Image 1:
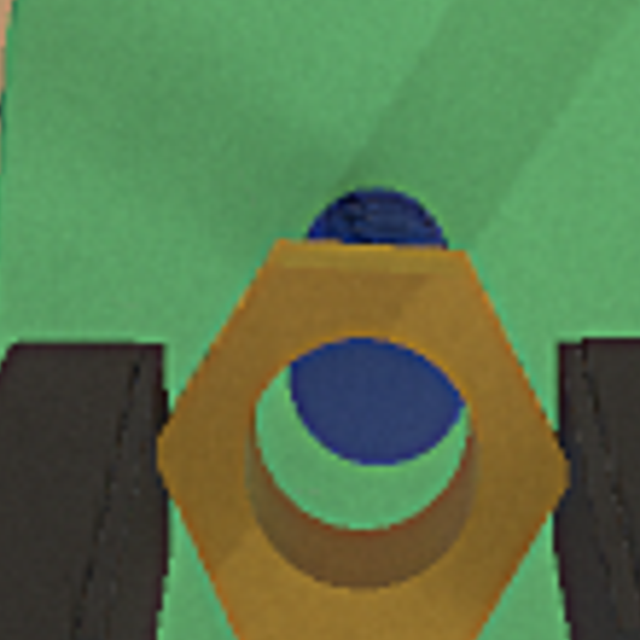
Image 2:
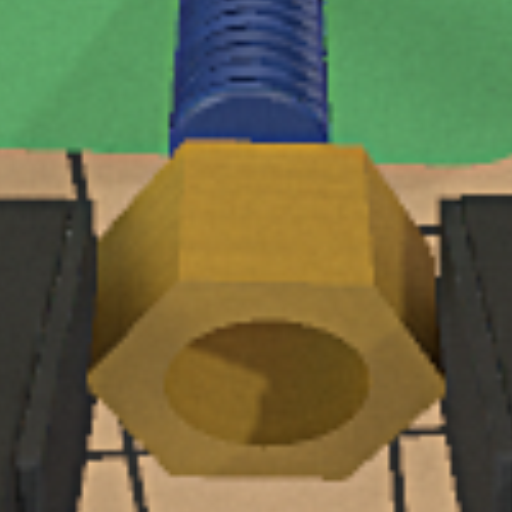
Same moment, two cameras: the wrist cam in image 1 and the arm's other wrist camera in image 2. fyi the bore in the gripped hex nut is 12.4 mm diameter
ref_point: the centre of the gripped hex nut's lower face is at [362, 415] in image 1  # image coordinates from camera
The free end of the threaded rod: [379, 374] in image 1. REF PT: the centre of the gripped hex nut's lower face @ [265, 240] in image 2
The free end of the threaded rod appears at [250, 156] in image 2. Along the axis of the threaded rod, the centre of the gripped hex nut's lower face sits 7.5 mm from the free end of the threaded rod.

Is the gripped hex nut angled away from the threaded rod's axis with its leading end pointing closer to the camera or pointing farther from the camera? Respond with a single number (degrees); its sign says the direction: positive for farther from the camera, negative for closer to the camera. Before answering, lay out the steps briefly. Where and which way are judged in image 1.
If it were straight, the gripped hex nut would be seen about 19° from end-on
It's seen about 13° from end-on
Its tail end leans 19 - 13 = 6° closer to the camera, so its leading end points farther from the camera
Final answer: 6
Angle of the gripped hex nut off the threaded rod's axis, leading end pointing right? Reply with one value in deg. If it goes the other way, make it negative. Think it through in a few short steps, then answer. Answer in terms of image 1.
Leading end at [362, 415]
10 mm back along its center line: [361, 461]
If it were straight, that would be at [362, 484]
The difference has a component of 0.5 px left
At about 19.08 px/mm, that's 0.5 / 19.08 = 0.0 mm
Its tail end leans asin(0.0 / 10) = 0° that way
Final answer: 0
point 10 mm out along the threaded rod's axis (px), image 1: [381, 433]
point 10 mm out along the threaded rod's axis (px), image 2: [249, 268]
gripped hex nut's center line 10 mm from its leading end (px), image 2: [267, 382]
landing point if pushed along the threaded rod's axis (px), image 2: [265, 158]
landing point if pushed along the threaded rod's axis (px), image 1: [362, 371]
